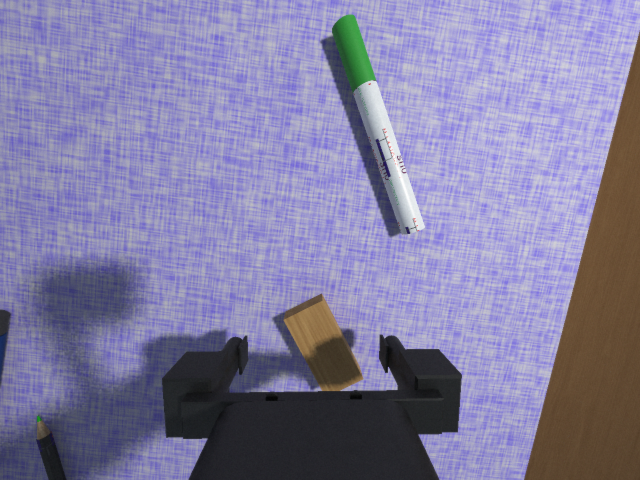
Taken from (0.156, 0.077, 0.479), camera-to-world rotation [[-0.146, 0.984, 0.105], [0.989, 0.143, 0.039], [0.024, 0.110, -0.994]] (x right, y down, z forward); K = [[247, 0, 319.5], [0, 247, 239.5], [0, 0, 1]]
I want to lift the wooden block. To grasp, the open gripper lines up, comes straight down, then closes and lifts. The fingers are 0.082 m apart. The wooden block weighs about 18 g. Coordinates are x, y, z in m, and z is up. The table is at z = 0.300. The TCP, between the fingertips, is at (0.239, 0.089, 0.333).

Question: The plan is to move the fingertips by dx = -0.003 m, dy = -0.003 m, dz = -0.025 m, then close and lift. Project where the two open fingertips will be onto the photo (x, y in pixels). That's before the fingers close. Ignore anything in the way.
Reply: (253, 325) and (367, 324)

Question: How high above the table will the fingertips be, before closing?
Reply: 0.008 m

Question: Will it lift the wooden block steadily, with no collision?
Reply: Yes

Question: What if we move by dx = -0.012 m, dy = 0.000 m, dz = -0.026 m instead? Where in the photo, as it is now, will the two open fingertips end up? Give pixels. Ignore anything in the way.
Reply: (259, 313) and (372, 312)

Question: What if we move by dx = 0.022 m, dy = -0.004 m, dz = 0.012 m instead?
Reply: (232, 393) and (372, 391)
